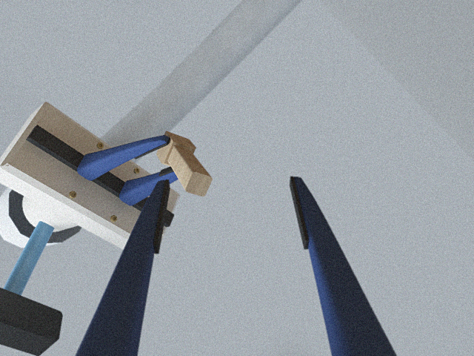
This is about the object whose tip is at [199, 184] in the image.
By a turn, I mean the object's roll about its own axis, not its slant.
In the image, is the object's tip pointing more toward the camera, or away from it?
toward
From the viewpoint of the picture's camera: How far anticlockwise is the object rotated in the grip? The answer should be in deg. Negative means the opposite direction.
18
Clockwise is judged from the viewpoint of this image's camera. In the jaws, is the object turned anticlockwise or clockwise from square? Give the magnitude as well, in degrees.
anticlockwise, 18°
